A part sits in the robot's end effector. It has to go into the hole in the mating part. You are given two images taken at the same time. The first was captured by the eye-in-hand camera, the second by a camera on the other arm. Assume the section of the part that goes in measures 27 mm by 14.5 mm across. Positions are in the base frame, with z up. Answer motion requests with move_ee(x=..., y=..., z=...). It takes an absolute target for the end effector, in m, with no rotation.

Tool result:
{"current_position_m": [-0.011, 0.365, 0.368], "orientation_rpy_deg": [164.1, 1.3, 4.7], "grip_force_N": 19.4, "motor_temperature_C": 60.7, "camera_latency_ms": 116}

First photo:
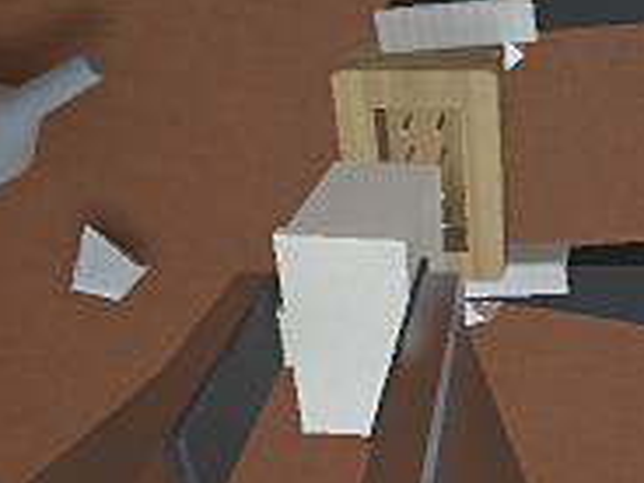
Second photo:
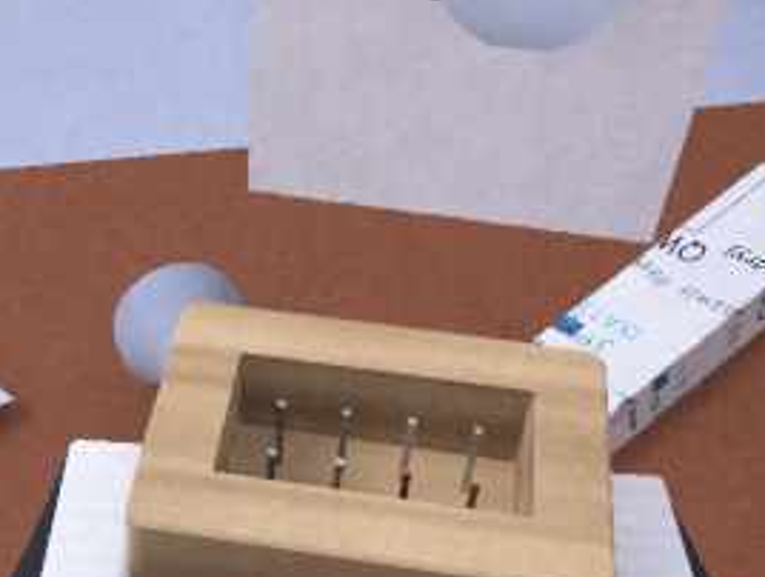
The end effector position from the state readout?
[-0.011, 0.365, 0.368]
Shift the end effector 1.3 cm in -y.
move_ee(x=-0.011, y=0.352, z=0.368)
